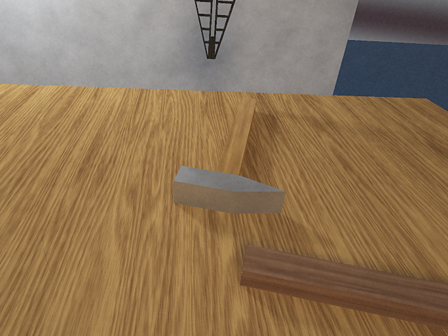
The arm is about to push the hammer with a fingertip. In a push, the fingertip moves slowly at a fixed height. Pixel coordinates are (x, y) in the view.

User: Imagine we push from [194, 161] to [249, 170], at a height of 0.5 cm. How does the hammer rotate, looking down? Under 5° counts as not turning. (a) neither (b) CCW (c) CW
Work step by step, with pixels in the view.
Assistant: In the view, it goes mostly right.
The center of mass is at [222, 182]. Projected to the push's height, it's at [221, 187].
The push's line passes above the center of mass.
Pushing right, above the center of mass, turns it clockwise.
Answer: c
